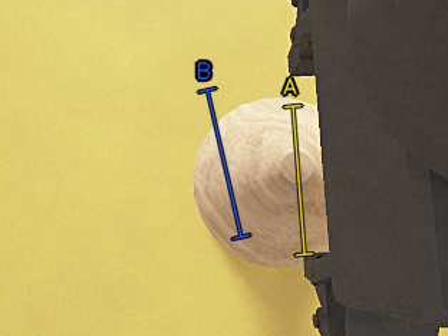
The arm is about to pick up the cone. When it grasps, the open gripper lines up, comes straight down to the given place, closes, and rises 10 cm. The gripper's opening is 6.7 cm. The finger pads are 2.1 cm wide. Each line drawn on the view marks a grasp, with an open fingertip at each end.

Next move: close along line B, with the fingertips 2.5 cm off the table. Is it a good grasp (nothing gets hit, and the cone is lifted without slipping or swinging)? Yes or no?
No
